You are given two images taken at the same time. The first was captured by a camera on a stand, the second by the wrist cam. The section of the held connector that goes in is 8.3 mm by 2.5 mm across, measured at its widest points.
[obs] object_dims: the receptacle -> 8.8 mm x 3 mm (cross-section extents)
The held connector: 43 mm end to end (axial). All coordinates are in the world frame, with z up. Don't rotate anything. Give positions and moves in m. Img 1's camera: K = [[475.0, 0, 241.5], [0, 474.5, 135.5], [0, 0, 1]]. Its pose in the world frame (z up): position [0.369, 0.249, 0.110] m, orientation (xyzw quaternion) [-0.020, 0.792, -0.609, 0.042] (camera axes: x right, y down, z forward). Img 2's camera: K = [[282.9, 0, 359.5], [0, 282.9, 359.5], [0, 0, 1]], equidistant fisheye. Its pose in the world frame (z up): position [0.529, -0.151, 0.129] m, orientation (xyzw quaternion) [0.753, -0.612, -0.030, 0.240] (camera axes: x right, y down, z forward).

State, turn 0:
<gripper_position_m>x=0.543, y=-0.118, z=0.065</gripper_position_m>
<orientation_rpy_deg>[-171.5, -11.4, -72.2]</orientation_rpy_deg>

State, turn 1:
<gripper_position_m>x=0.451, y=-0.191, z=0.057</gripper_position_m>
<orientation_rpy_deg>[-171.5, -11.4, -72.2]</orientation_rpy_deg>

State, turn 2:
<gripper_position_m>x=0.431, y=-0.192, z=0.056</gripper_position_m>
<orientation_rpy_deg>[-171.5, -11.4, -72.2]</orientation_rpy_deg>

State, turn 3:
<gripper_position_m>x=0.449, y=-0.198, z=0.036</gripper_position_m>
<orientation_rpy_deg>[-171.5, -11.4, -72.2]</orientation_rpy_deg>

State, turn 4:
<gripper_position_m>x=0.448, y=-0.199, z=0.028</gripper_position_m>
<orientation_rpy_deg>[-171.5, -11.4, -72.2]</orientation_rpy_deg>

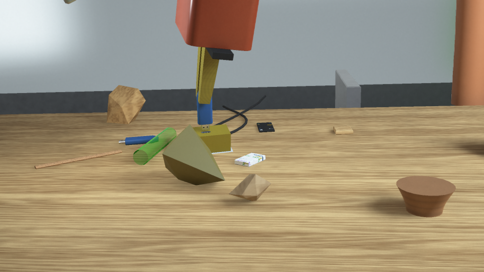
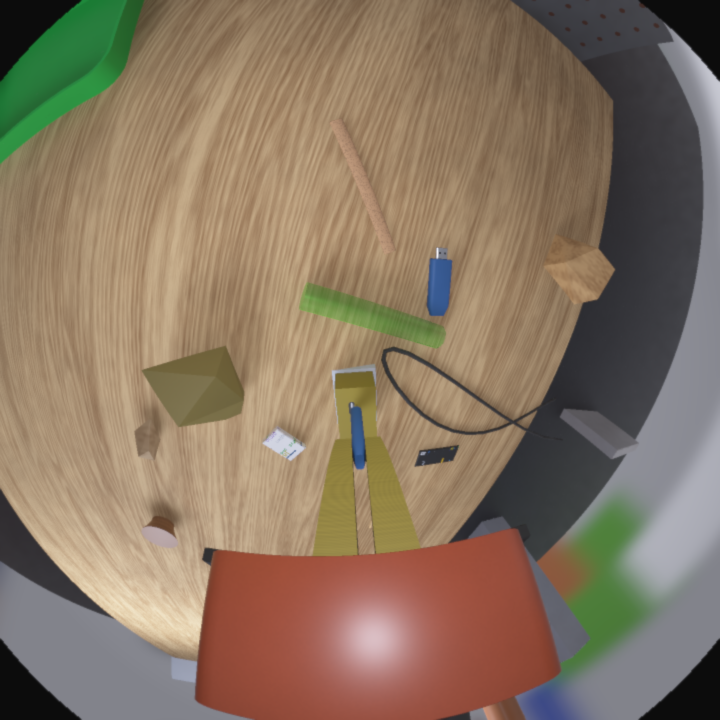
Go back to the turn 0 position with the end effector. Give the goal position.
x=0.543, y=-0.118, z=0.065

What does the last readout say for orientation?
[-171.5, -11.4, -72.2]
